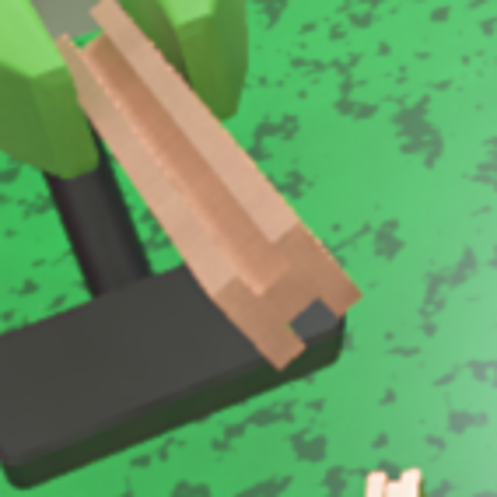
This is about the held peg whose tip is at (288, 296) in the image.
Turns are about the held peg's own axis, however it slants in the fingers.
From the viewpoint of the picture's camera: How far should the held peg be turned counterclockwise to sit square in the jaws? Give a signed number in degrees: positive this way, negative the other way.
-22
